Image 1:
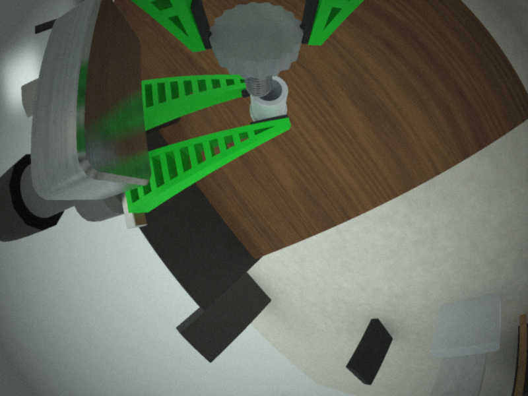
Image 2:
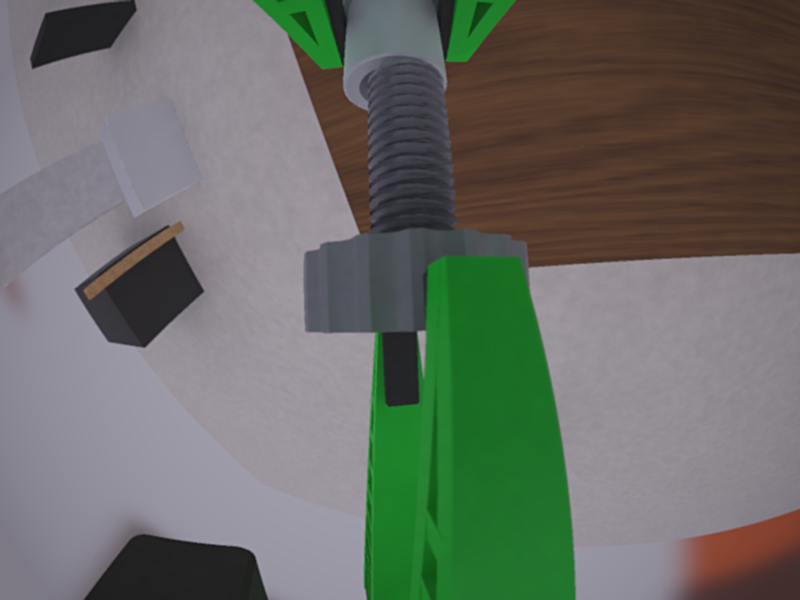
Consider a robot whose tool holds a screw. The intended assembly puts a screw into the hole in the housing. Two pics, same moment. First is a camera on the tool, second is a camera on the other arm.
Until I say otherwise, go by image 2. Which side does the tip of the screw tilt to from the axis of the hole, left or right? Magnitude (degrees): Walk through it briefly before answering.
Tip at (405, 81)
30 mm back along its center line: (415, 267)
If it were straight, that would be at (415, 267)
The difference has a component of 0.0 px right
At about 7.72 px/mm, that's 0.0 / 7.72 = 0.0 mm
Its back end leans asin(0.0 / 30) = 0° that way
=> 0°
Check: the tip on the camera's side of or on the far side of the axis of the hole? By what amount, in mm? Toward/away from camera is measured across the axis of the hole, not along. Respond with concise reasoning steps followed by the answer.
Image 2: tip at (405, 81), hole at (395, 88)
Image 1: tip at (258, 86), hole at (268, 89)
Let g be the gap along the axis, d the offset away from image 2's camera, and s the offset to the right in image 2
s ≈ 1.7 mm
In image 2 it looks -1.0 mm out along the axis: 0.78 g + 0.63 d - 0.01 s = -1.0
In image 1 it looks -4.6 mm across the axis (right is positive): 0.96 d - 0.29 s = -4.6
Solving: g = 2.2 mm, d = -4.3 mm
=> camera's side, 4.3 mm
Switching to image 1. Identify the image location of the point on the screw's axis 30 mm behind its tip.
(256, 43)
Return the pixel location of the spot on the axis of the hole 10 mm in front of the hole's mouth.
(269, 78)
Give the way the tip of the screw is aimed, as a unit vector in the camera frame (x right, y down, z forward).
[0.00, 0.03, 1.00]
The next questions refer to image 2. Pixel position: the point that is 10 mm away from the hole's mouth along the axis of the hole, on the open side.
(397, 135)
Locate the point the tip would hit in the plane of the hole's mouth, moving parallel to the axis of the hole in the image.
(404, 72)
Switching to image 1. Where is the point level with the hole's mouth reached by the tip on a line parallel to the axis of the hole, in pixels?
(258, 88)
